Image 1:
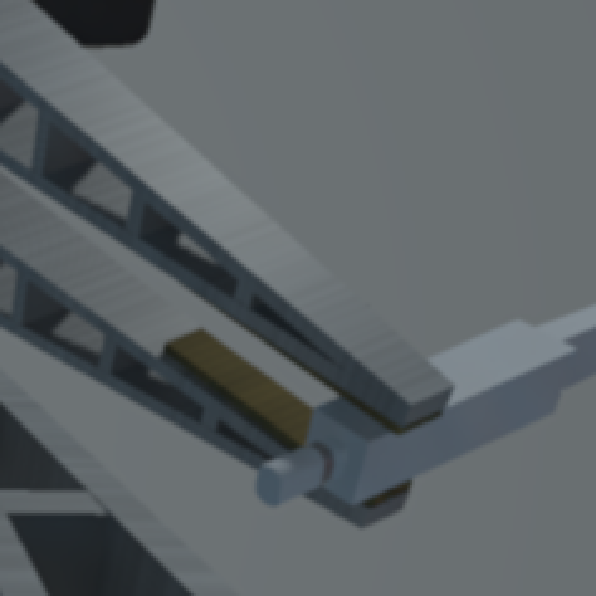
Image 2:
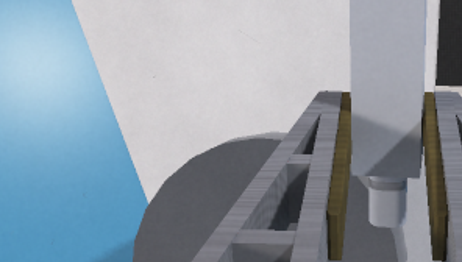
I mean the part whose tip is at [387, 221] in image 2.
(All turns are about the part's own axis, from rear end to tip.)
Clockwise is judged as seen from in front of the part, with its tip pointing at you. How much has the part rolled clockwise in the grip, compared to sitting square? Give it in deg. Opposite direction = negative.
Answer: -5

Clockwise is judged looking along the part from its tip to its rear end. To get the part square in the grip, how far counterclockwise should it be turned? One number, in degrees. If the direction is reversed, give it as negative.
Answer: -5

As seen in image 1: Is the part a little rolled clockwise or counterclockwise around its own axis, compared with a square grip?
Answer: Counterclockwise
